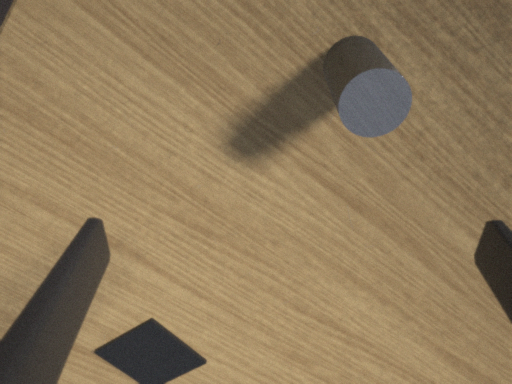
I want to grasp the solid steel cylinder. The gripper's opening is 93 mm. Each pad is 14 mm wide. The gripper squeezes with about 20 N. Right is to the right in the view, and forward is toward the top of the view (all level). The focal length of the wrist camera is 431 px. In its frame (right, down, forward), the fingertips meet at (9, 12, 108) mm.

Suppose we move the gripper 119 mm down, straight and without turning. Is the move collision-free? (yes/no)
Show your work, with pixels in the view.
Path of the gripper's tip: (292, 238) to (277, 80)
Height above the table: 148 mm to 29 mm
After 94 mm, a finger hits the solid steel cylinder at (394, 88).
Answer: no

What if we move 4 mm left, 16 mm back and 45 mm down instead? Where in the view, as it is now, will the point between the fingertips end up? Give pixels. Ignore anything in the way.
(270, 193)

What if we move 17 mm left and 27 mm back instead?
(229, 312)

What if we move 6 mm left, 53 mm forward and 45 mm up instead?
(289, 108)

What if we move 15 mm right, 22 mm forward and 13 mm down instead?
(354, 134)

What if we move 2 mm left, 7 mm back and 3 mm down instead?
(283, 251)

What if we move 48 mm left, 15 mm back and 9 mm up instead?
(102, 304)
